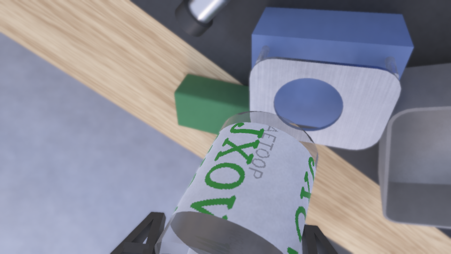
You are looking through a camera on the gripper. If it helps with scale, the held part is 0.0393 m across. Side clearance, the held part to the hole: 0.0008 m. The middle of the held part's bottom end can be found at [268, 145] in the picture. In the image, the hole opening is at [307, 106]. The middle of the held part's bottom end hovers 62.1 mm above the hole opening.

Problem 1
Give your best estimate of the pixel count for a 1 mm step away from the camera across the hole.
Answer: 1.3
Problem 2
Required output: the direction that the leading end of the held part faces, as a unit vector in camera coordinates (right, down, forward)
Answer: [0.37, -0.68, 0.64]
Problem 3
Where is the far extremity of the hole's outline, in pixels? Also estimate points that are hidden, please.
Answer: [301, 130]
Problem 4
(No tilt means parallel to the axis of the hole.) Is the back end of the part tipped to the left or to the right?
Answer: left
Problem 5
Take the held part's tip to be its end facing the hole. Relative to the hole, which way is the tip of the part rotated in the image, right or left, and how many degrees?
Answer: Right, 5 degrees
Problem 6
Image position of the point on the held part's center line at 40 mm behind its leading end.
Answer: [231, 240]
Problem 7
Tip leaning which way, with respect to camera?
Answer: Toward the camera.
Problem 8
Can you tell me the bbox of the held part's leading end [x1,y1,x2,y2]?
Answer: [227, 111, 313, 174]
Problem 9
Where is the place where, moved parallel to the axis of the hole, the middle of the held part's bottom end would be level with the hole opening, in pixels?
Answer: [289, 64]
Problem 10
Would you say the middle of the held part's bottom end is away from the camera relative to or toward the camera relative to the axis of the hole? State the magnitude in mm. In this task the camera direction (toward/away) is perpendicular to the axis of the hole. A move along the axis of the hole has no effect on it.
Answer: toward, 26.9 mm
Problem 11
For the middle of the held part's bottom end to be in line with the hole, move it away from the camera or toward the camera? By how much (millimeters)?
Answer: away, 26.9 mm
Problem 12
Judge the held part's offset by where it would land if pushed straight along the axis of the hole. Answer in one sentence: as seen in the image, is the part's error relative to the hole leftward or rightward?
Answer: Its error is leftward.
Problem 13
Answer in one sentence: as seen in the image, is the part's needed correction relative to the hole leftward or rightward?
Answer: Its needed correction is rightward.
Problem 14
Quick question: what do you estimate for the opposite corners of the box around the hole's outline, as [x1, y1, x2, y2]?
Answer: [273, 78, 343, 131]
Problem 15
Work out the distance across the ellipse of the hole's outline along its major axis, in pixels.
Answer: 70 px
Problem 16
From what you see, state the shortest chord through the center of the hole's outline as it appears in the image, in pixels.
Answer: 53 px
